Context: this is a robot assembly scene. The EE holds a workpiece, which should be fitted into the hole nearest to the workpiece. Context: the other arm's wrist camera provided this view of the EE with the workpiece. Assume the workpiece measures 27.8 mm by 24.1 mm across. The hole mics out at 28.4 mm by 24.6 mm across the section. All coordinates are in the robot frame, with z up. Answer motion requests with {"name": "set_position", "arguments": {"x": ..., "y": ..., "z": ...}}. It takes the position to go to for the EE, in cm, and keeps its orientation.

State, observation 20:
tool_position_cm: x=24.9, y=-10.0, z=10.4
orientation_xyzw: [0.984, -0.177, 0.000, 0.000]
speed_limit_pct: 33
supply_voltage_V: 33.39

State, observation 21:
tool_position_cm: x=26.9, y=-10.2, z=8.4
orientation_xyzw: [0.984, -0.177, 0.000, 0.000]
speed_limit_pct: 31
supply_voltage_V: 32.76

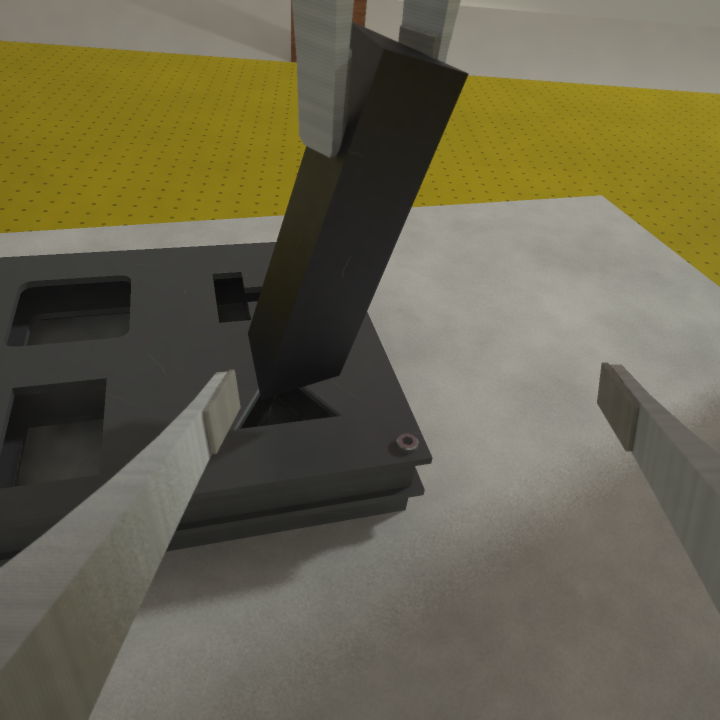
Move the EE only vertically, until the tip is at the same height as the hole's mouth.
{"name": "set_position", "arguments": {"x": 26.9, "y": -10.2, "z": 6.8}}
